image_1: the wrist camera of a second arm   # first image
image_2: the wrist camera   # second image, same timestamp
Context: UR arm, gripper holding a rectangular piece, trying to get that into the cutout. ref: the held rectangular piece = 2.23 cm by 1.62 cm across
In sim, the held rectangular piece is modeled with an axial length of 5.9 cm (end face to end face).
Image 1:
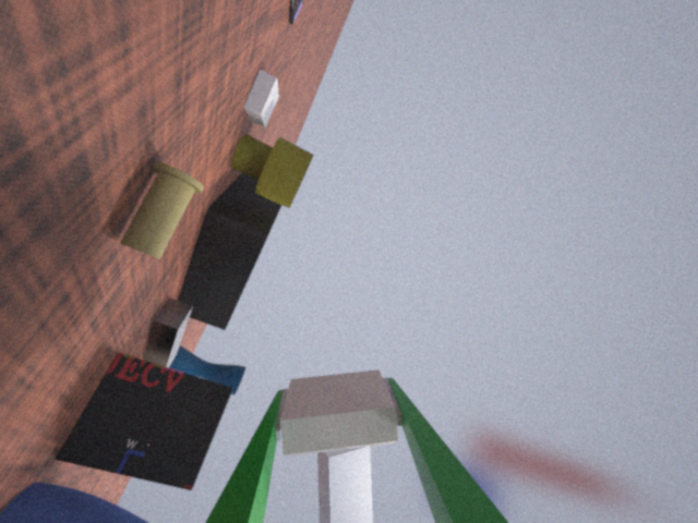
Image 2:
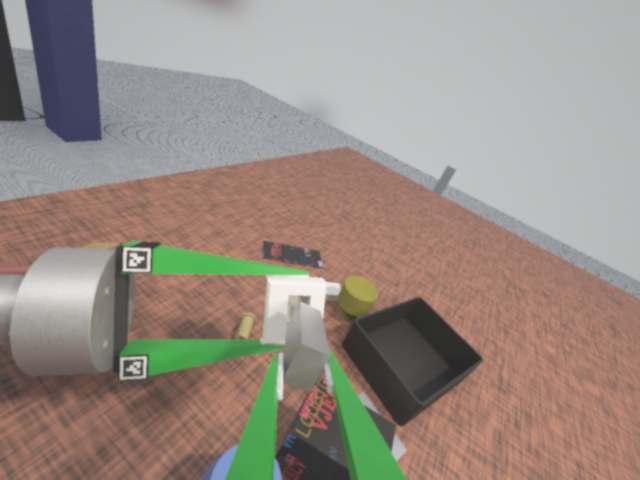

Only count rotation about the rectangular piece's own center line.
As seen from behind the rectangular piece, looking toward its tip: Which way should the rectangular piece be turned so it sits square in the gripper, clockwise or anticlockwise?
anticlockwise
